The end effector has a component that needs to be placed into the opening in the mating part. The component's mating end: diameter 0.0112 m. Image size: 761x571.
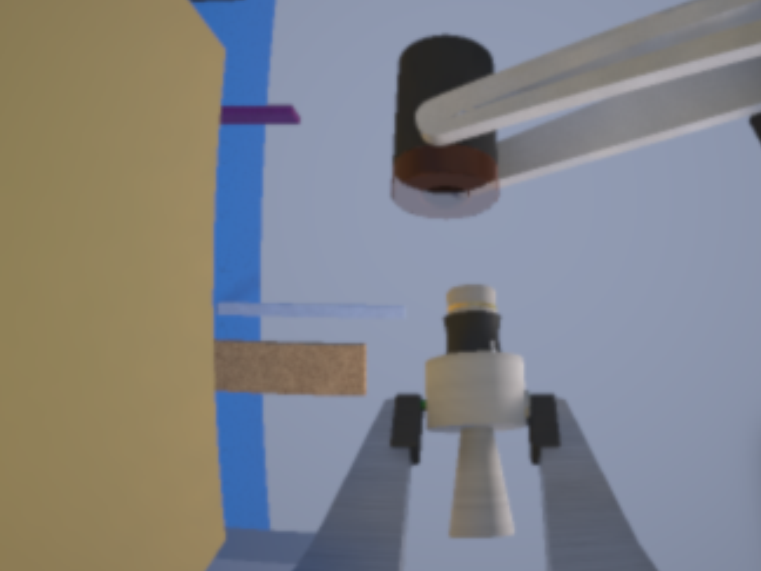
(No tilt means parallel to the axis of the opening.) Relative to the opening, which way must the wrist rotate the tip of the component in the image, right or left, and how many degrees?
Right, 1.5 degrees
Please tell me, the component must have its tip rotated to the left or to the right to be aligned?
To the right.
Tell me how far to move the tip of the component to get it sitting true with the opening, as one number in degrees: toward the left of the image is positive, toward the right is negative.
-1.5°
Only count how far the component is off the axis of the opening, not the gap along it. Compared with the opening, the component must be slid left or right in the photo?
Left
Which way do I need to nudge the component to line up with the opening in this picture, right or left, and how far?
Left, 6 mm
